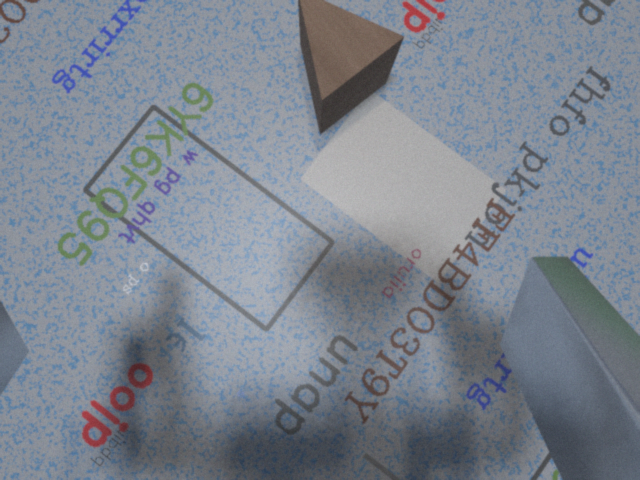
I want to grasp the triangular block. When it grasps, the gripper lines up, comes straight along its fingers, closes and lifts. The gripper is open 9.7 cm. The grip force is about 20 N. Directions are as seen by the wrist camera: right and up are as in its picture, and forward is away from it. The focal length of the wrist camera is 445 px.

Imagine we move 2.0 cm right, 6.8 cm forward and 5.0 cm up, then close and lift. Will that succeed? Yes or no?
No

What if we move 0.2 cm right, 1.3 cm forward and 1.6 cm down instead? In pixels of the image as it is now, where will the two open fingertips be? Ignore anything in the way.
(56, 372) and (495, 365)

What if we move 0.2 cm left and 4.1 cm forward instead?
(101, 287) and (444, 284)
